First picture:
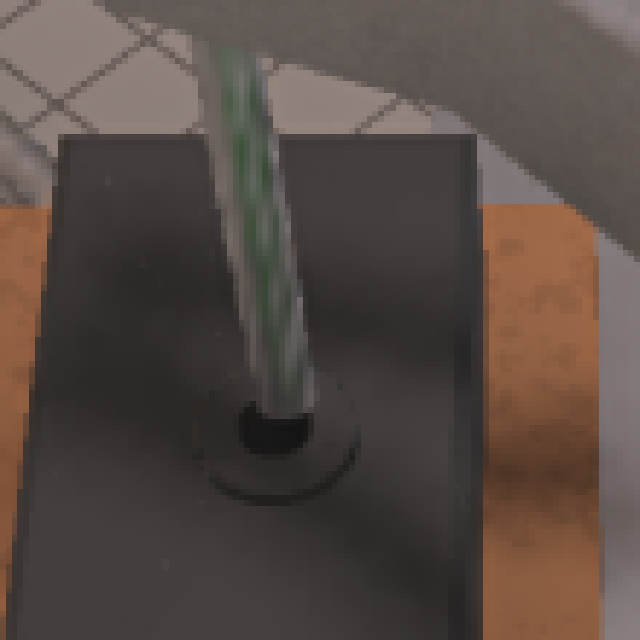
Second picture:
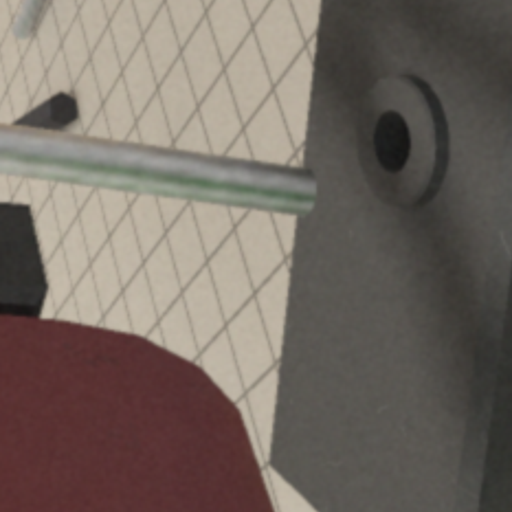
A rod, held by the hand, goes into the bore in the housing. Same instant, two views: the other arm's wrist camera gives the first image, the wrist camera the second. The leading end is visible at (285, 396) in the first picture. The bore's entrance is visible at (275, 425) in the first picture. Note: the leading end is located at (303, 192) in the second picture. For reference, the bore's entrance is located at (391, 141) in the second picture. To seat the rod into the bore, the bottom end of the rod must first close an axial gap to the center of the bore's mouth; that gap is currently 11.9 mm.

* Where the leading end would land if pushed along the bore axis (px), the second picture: (397, 191)
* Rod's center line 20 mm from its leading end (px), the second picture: (140, 168)
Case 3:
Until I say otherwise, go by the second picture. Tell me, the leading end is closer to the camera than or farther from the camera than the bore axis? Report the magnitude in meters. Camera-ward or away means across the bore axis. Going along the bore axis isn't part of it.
0.0008 m closer
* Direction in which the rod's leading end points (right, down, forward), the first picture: [-0.03, 0.66, 0.75]
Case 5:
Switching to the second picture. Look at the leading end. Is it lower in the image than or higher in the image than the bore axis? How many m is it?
0.0058 m lower
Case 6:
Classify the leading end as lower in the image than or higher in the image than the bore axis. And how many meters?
0.0058 m lower
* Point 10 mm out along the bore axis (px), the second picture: (313, 141)
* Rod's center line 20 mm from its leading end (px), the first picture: (258, 236)
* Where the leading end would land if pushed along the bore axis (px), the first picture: (297, 471)
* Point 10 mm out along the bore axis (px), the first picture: (264, 362)
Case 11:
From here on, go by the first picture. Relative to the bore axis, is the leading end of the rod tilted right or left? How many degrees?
0°
